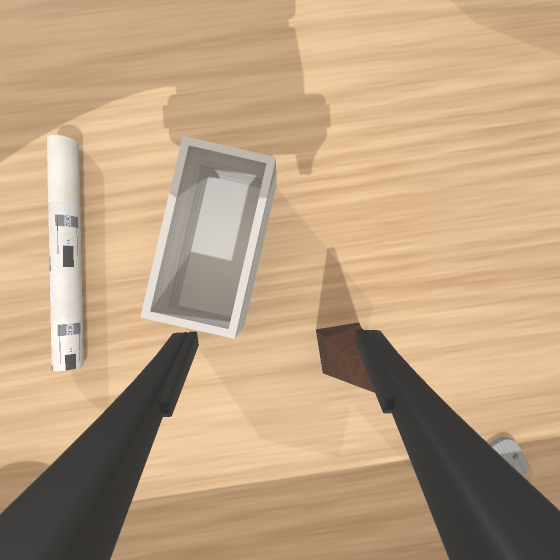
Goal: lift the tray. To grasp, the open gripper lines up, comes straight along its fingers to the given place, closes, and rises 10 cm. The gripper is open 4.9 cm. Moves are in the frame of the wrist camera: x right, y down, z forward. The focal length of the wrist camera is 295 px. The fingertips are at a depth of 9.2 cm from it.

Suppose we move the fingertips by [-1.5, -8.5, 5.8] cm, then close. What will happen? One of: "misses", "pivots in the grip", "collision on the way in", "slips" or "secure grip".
collision on the way in

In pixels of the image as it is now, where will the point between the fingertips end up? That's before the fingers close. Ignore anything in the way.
[248, 147]

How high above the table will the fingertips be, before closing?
4.2 cm

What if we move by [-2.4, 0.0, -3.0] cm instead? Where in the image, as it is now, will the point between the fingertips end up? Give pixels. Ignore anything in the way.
[160, 363]

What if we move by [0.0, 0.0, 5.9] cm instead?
[278, 314]

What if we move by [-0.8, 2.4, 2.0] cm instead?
[255, 389]

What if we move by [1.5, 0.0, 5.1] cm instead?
[308, 316]
